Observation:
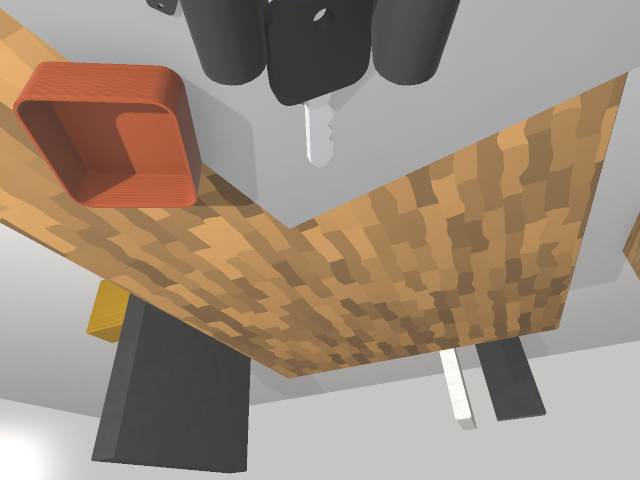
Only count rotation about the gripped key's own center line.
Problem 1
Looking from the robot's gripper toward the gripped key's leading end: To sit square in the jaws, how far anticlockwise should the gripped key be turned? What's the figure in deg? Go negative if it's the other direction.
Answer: -26
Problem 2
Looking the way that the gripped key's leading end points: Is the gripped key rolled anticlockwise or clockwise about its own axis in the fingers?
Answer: Anticlockwise
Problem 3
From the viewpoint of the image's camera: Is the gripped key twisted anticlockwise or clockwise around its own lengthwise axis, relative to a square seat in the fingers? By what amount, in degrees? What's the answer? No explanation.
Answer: Anticlockwise, 26°
